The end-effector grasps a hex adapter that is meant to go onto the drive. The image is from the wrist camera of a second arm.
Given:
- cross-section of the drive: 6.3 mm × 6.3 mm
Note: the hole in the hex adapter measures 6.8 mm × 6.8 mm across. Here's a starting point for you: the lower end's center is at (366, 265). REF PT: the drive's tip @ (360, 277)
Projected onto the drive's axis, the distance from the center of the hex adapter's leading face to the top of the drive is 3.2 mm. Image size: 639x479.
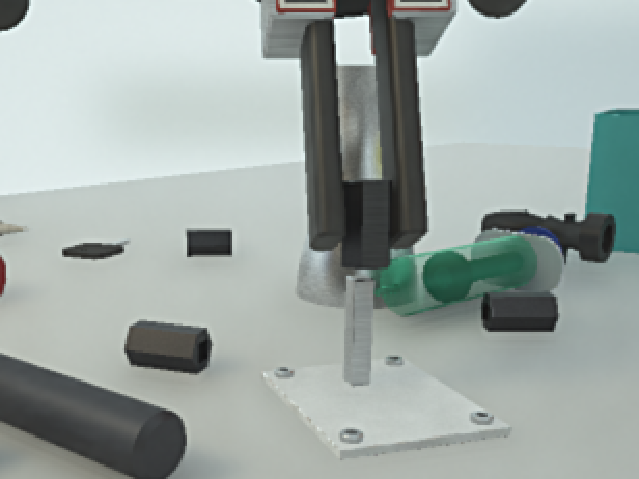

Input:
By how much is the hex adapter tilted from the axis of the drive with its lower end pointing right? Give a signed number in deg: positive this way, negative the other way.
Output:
2

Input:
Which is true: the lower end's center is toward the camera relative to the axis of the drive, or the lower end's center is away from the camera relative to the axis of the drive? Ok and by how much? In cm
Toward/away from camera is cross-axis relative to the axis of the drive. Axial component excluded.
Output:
Unclear from this view: probably between 0.30 cm toward and 0.90 cm away. I'd look again from closer, or from another side.

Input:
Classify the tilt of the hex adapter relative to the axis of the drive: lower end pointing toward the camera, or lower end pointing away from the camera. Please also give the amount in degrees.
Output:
toward, 3°

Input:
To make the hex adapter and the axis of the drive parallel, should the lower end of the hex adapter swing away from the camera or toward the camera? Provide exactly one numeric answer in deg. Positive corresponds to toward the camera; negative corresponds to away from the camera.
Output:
-3

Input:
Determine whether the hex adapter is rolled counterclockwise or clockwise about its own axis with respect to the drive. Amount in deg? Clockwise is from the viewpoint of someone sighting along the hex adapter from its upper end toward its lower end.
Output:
clockwise, 4°

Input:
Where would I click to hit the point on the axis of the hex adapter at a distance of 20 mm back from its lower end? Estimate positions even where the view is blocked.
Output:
(366, 197)

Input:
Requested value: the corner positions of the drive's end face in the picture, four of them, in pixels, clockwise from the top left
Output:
(348, 275), (364, 274), (372, 278), (355, 279)

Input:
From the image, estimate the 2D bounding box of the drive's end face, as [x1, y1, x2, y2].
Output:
[348, 274, 372, 279]

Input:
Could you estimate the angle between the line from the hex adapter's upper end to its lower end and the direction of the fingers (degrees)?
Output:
19°

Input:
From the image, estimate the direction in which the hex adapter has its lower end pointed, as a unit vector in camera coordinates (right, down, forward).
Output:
[0.02, 0.98, 0.19]

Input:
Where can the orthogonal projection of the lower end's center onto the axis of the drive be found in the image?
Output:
(360, 266)

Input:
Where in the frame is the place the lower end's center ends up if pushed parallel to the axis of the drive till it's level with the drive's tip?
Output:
(365, 276)
